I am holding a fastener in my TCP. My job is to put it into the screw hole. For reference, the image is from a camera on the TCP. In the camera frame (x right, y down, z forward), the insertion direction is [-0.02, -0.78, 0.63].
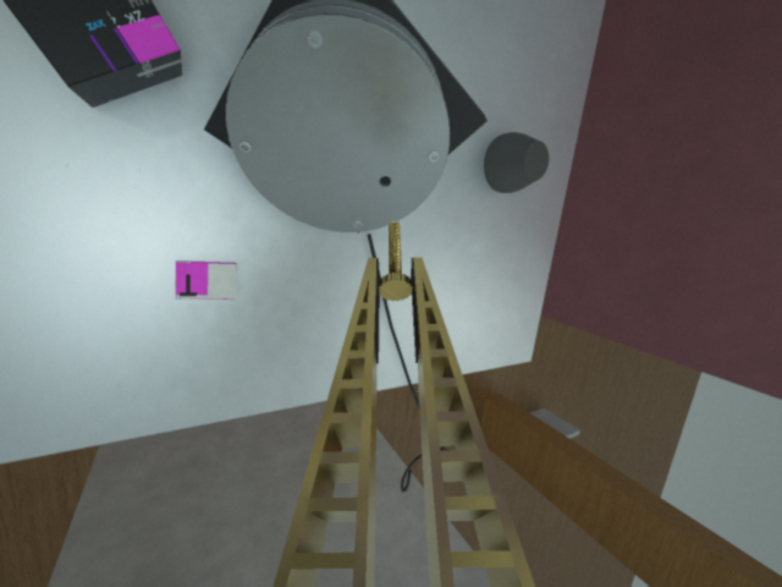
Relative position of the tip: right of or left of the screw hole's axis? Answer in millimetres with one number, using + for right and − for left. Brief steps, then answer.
Tip at (394, 225), screw hole at (385, 181)
Gap along the axis ≈ 39.9 mm
Pushed straight in, it lands at (392, 179)
Its miss has a component of 7.2 px right
Scale that way ≈ 1.76 px/mm
Offset = 7.2 / 1.76 = 4.1 mm
Answer: 4.1
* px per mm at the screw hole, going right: 1.8
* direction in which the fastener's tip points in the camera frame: [-0.01, -0.78, 0.62]
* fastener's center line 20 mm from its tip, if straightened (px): (395, 254)
